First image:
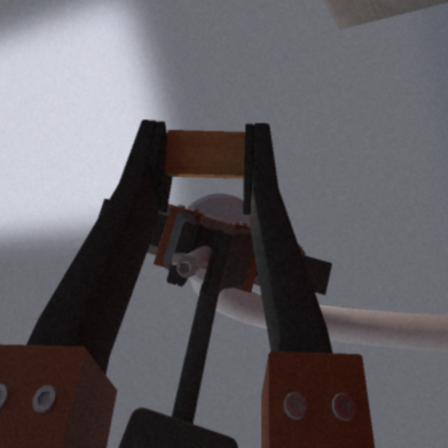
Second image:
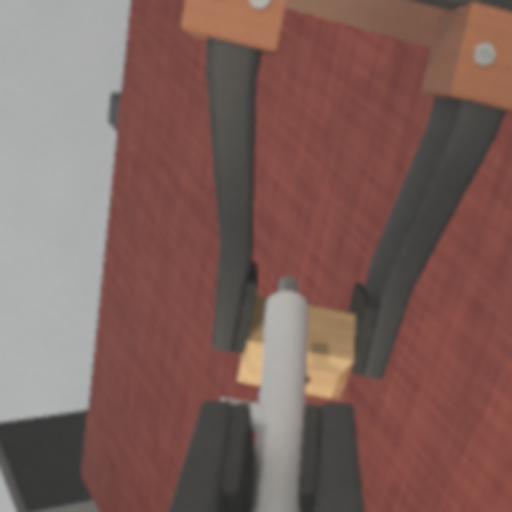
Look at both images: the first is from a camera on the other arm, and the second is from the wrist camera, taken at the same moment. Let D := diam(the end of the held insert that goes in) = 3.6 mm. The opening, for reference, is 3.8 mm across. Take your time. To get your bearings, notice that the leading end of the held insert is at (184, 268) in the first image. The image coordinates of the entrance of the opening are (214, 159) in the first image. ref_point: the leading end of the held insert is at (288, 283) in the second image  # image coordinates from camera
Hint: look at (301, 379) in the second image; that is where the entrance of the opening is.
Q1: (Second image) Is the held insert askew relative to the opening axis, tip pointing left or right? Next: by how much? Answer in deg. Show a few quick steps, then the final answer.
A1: Tip at (288, 283)
30 mm back along its center line: (281, 418)
If it were straight, that would be at (274, 418)
The difference has a component of 7.3 px right
At about 6.76 px/mm, that's 7.3 / 6.76 = 1.1 mm
Its tail end leans asin(1.1 / 30) = 2° that way, so its tip points left
Answer: left, 2 degrees
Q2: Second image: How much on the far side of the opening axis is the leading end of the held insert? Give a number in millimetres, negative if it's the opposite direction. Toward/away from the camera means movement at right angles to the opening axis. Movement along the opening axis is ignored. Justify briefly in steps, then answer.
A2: Tip at (288, 283), opening at (301, 379)
Gap along the axis ≈ 9.2 mm
Pushed straight in, it lands at (292, 248)
Its miss has a component of 128.7 px closer to the camera
Scale that way ≈ 3.74 px/mm
Offset = 128.7 / 3.74 = 34.4 mm
Answer: -34.4
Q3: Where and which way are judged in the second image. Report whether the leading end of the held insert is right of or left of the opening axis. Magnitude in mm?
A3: left, 3.9 mm
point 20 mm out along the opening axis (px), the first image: (217, 165)
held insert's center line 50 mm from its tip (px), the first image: (203, 255)
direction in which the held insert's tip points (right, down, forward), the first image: [-0.03, -0.24, -0.97]
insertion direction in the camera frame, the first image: [0.01, -0.22, -0.97]
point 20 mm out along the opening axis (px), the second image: (294, 457)
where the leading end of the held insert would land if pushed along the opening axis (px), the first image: (180, 272)
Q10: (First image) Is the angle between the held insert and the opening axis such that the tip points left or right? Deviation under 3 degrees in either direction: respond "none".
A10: none
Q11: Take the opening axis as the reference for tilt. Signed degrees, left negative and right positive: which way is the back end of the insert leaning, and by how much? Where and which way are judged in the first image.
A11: +2°
